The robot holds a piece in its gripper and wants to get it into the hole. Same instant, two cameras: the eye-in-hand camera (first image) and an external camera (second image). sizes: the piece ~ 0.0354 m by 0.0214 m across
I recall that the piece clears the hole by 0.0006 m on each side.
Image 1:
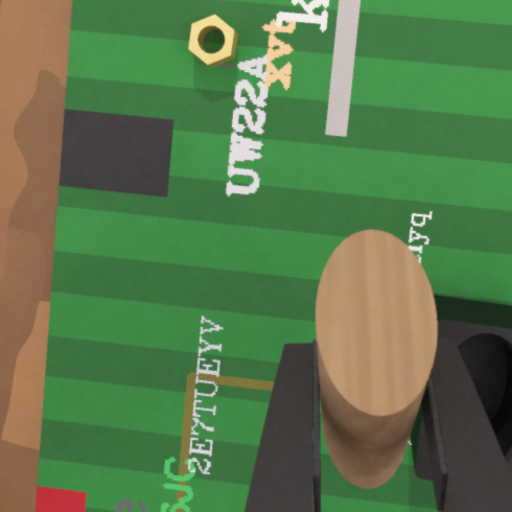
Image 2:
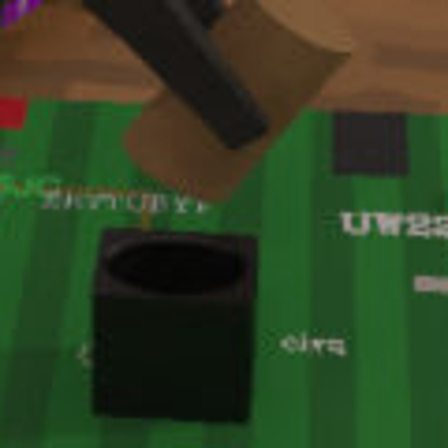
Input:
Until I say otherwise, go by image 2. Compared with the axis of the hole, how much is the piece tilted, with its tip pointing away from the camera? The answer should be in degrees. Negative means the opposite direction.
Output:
1
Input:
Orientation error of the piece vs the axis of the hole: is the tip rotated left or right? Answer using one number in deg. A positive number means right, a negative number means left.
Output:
-34
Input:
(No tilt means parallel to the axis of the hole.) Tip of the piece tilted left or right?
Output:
Left
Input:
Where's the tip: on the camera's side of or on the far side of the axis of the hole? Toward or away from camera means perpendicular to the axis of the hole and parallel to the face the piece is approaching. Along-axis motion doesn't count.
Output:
Far side
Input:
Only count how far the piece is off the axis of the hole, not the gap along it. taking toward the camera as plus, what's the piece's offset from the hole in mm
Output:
-29 mm
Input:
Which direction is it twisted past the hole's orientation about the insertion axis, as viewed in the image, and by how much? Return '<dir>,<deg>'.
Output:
counterclockwise,10
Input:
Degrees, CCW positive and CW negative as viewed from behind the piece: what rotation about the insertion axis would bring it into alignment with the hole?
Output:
-10°
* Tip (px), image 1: [365, 413]
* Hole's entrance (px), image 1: [479, 407]
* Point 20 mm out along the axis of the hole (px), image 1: [491, 433]
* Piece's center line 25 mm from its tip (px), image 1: [368, 380]
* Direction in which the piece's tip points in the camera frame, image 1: [0.02, 0.50, 0.87]
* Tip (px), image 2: [174, 166]
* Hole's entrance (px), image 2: [175, 264]
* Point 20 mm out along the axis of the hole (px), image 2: [176, 202]
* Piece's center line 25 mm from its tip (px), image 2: [227, 104]
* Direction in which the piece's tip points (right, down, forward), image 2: [-0.58, 0.74, 0.34]
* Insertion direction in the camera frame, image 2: [-0.03, 0.91, 0.42]
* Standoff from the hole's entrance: 10 mm
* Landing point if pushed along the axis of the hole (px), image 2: [174, 196]
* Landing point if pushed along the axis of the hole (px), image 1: [365, 401]
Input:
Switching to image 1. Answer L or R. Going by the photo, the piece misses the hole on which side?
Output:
L
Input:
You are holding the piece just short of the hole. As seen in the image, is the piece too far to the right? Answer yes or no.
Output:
No
